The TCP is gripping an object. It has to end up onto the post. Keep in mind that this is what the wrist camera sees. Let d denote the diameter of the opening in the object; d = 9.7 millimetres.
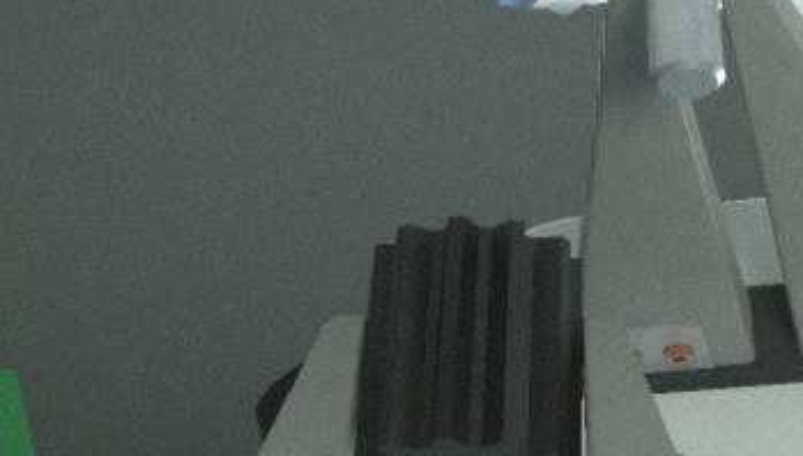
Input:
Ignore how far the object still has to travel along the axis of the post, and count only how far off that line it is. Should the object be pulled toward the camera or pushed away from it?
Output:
pulled

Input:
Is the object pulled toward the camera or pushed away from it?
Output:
pushed

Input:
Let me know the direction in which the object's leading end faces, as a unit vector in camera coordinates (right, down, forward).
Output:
[0.03, -0.79, 0.61]

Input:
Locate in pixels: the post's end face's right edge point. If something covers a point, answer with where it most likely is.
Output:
(718, 83)

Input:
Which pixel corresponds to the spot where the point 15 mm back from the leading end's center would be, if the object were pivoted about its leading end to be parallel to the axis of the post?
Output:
(475, 405)

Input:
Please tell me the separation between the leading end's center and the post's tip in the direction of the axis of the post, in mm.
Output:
10 mm

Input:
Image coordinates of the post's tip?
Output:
(688, 84)

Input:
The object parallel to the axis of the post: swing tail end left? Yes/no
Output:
No

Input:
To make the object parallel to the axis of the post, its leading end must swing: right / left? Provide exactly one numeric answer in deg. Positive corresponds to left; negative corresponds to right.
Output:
2

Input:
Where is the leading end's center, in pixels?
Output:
(478, 260)

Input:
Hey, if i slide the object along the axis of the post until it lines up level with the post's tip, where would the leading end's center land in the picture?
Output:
(480, 177)

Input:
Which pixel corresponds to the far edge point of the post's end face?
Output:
(686, 99)
